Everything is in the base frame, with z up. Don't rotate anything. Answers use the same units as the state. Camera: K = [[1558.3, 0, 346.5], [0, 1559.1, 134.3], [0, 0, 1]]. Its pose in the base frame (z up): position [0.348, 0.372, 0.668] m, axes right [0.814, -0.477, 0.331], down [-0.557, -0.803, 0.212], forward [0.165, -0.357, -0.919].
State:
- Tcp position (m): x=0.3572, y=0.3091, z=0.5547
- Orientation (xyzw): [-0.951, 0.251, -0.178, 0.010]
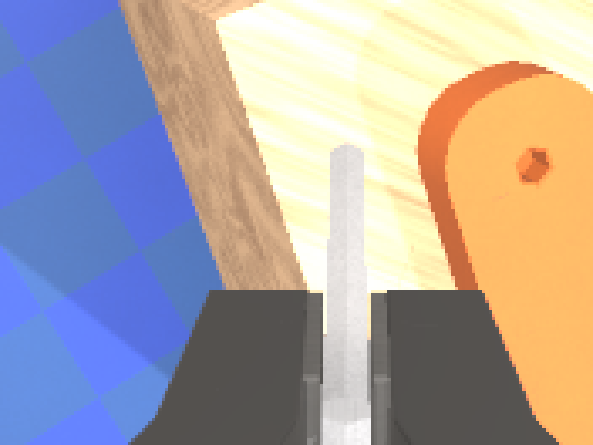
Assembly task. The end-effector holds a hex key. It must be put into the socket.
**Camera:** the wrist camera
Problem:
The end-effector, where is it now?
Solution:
x=0.3572, y=0.3091, z=0.5547
